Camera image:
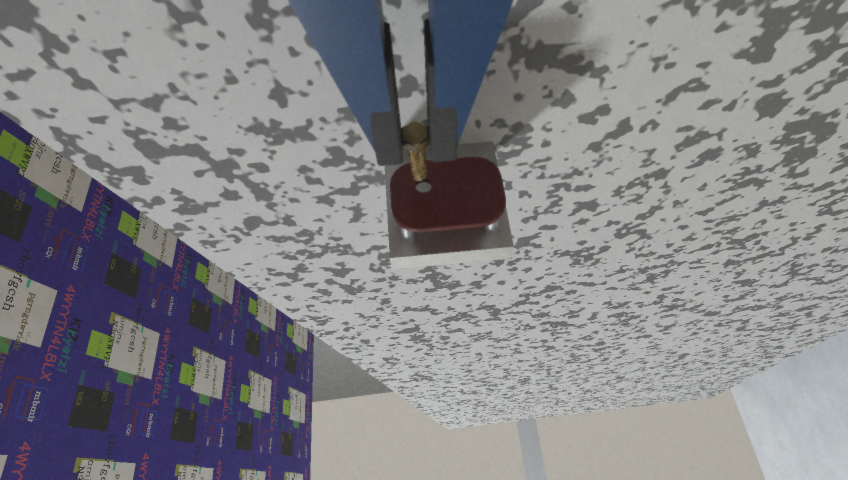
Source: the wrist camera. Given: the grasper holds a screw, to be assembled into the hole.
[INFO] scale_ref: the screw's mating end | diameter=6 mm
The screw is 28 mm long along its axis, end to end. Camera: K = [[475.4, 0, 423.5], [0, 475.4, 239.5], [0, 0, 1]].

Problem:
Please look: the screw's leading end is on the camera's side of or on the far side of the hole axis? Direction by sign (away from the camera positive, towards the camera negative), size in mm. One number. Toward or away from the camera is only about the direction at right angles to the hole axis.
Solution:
-0.6
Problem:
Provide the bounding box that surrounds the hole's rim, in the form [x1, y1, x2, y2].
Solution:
[415, 178, 432, 192]
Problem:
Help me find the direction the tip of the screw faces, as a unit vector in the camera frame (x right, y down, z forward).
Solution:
[0.05, 0.37, 0.93]
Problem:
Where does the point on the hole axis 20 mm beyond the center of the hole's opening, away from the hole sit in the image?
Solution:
[421, 153]
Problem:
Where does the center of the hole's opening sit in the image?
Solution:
[423, 185]
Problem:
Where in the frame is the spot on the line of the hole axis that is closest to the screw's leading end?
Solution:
[422, 173]
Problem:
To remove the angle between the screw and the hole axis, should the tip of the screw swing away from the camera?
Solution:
no
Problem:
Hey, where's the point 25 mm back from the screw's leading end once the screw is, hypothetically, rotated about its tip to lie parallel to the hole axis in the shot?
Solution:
[416, 131]
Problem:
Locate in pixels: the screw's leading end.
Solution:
[419, 174]
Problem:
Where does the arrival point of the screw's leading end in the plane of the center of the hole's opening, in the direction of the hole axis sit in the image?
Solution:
[420, 186]
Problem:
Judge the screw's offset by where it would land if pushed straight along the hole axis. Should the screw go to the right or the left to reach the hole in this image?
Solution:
The right
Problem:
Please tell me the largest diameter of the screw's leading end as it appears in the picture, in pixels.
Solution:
15 px
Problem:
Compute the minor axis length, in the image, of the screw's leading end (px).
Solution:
13 px
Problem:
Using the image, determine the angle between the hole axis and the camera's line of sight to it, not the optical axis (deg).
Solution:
35°
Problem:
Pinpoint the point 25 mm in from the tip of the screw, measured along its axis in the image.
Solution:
[415, 138]
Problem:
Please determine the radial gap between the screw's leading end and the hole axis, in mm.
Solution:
1.4 mm
